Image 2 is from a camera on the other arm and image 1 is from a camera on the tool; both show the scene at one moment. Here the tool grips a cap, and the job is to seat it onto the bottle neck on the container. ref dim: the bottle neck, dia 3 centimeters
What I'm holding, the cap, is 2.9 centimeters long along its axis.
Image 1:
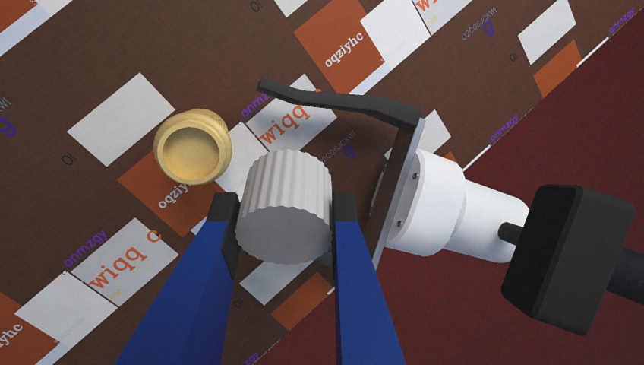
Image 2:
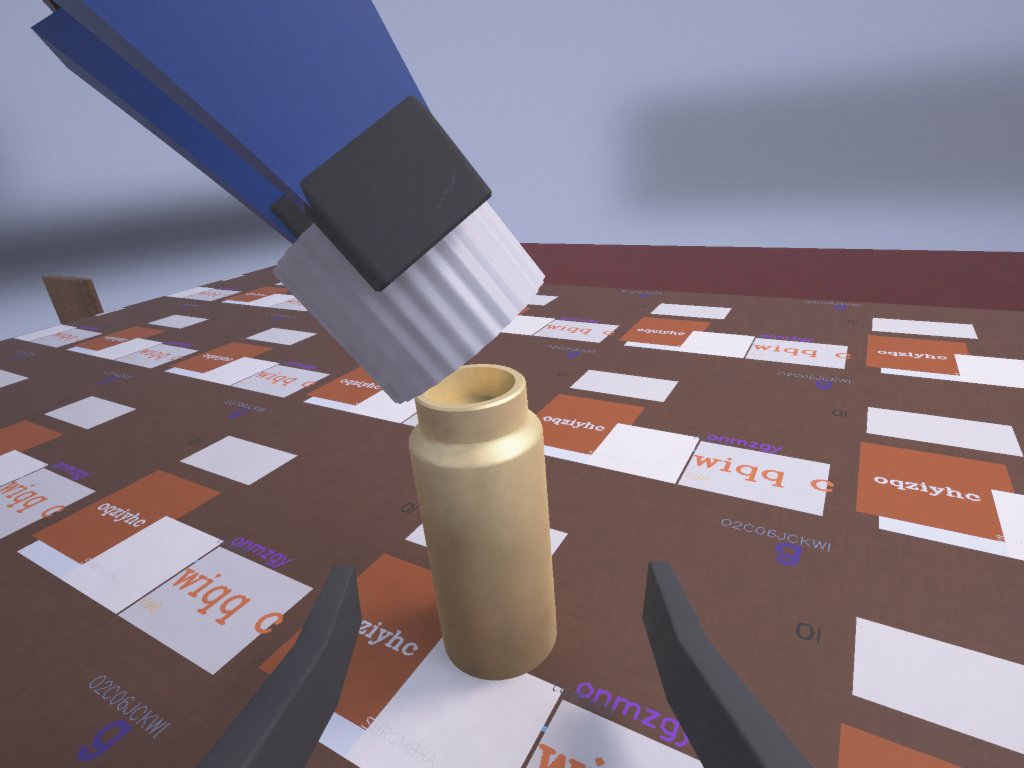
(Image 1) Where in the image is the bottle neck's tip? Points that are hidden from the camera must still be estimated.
[191, 154]

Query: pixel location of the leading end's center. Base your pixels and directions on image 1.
[289, 181]

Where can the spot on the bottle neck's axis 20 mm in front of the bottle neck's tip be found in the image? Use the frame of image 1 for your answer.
[187, 161]

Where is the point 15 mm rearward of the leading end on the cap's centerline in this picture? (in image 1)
[287, 208]

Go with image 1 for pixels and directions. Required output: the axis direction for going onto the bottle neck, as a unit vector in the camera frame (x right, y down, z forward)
[-0.29, -0.23, 0.93]

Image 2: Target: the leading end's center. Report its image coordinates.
[468, 336]

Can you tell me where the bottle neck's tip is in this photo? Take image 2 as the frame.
[469, 384]

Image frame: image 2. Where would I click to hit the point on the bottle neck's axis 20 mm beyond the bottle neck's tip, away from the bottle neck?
[460, 312]

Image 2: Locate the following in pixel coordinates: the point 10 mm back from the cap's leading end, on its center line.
[431, 294]

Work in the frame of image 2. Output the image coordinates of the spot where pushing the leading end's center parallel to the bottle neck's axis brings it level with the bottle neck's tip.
[483, 464]

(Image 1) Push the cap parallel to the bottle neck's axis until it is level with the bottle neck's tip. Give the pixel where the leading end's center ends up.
[279, 169]

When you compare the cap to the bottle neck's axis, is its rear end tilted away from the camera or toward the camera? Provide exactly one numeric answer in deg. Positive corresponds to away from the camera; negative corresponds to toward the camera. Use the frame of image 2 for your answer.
8

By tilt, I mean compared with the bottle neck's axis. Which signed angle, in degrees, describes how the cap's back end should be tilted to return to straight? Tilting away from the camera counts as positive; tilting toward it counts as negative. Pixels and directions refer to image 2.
-8°

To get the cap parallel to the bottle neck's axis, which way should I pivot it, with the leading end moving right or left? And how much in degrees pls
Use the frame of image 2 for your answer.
left, 34°

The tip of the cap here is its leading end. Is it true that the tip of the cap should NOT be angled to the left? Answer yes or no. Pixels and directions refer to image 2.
no

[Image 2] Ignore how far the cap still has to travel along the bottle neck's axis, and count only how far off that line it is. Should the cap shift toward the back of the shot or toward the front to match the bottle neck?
Toward the back

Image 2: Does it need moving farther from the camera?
Yes.

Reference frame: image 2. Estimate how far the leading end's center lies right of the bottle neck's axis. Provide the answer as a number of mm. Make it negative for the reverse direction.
0.9

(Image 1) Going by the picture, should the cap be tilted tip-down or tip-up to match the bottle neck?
tip-down

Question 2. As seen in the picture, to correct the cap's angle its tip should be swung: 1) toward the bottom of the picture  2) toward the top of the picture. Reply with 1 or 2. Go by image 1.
1

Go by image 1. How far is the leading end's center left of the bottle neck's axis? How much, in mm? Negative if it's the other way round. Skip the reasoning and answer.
-40.4

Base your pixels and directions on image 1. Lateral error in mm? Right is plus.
40.4 mm

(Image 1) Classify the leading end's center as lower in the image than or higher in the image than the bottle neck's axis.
lower

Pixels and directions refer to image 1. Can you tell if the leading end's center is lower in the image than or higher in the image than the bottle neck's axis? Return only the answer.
lower
